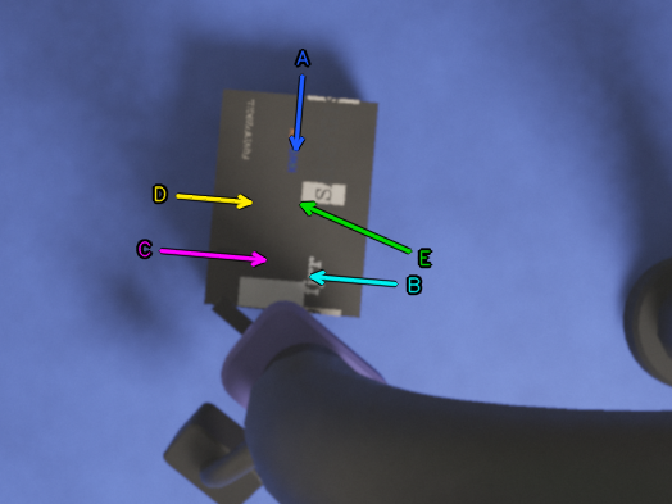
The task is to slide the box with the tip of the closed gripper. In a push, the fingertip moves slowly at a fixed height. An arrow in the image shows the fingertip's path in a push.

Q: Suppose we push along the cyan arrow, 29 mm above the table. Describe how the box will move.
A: It slides, and turns clockwise by about 25° (seen from above).

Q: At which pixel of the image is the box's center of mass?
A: (291, 203)

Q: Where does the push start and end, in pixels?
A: From (395, 284) to (312, 276)
